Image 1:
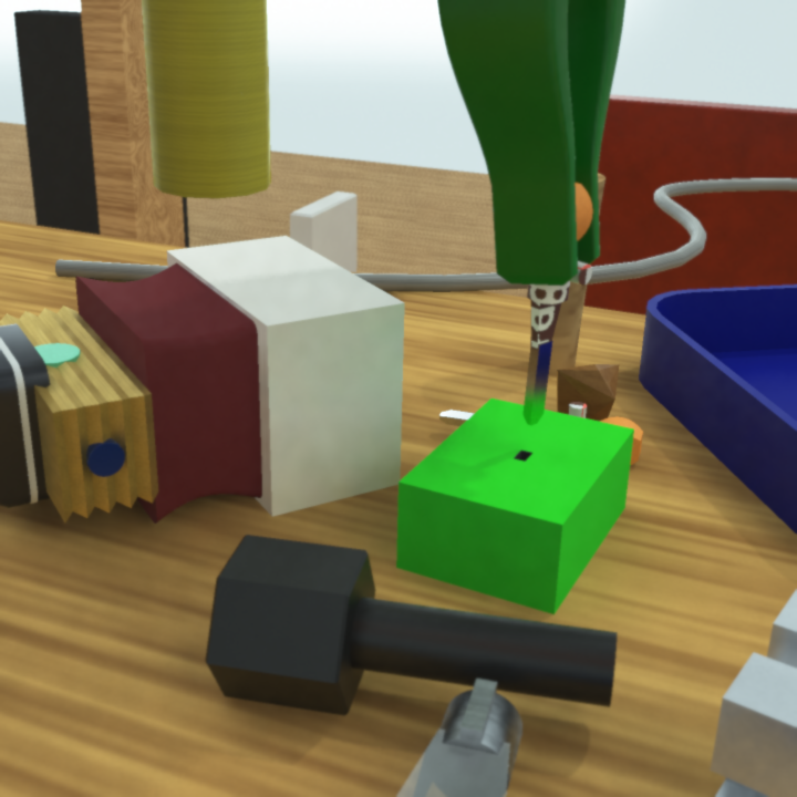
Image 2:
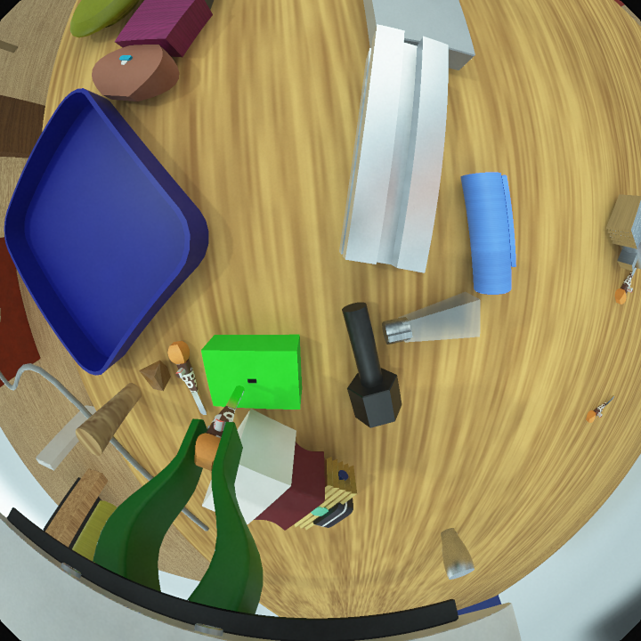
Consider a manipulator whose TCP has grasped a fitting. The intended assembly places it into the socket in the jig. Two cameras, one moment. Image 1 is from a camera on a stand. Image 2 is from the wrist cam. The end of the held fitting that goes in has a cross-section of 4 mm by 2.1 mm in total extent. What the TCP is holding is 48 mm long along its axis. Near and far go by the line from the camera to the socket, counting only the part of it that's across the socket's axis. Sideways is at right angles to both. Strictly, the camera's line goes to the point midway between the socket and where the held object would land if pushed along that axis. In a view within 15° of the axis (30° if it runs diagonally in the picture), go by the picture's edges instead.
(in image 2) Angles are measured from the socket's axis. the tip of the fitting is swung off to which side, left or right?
right
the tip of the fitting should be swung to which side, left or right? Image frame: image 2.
left
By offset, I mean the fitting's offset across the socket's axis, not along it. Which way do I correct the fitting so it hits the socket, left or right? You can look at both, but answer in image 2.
right
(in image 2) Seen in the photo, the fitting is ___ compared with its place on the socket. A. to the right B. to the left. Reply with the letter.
B
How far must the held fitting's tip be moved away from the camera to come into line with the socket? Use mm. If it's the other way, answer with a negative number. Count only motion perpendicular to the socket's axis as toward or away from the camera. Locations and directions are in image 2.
-1.8
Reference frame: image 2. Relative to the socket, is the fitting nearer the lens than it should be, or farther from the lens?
Farther
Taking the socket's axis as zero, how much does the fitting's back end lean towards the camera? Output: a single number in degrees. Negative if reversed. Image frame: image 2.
1
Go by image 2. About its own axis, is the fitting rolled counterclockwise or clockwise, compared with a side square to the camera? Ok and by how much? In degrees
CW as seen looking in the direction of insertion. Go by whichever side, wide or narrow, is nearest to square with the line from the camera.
Can't tell exactly from this view: somewhere between 14° clockwise and 20° counterclockwise. A closer look or another angle would help.
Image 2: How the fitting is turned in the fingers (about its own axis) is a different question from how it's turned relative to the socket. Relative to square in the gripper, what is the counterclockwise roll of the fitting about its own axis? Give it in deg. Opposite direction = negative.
-20
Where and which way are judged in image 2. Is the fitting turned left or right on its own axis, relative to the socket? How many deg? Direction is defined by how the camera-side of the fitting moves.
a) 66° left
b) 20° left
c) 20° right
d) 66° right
c
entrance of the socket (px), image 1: (523, 455)
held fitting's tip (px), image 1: (532, 423)
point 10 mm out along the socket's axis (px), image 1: (526, 409)
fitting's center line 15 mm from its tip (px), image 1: (540, 352)
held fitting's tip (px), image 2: (241, 386)
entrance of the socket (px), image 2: (252, 381)
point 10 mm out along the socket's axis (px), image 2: (247, 393)
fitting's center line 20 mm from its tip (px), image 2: (228, 413)
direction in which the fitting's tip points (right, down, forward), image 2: [0.01, -0.31, 0.95]
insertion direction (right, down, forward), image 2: [-0.01, -0.34, 0.94]
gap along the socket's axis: 5.3 mm
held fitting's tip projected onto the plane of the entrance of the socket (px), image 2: (244, 380)
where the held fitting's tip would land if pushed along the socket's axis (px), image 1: (530, 447)
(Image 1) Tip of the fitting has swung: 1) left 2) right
1
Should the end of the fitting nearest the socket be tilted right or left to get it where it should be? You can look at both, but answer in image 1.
right
